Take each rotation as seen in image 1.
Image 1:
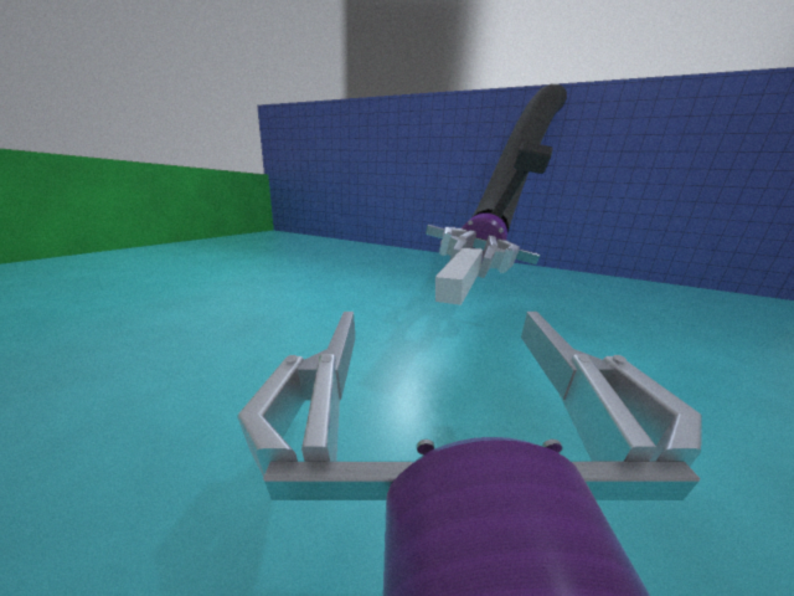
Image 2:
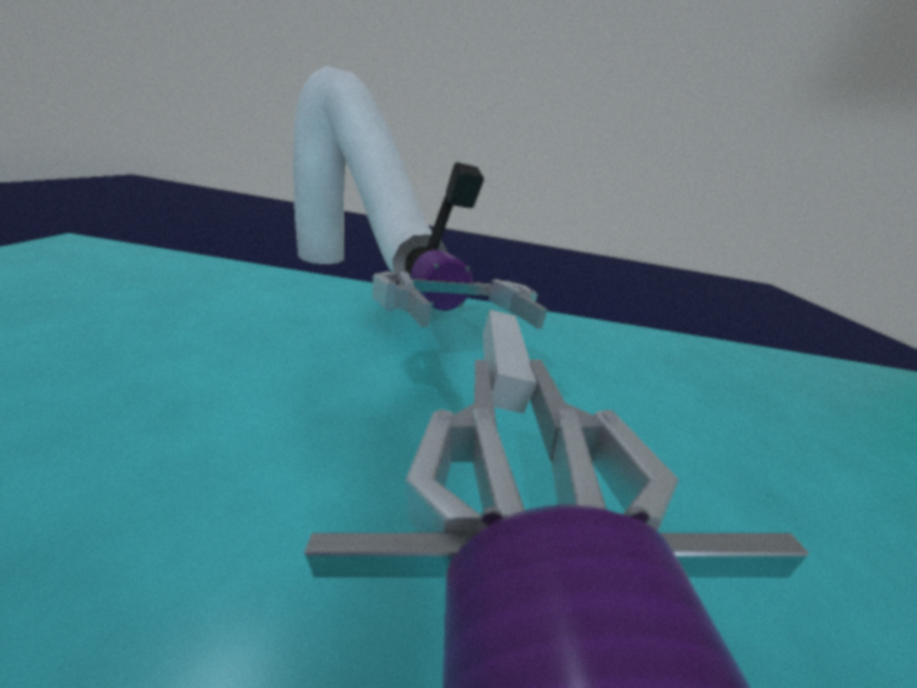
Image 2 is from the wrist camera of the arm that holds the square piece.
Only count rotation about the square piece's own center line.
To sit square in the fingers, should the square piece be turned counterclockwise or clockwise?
clockwise
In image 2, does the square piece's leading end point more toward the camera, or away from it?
away
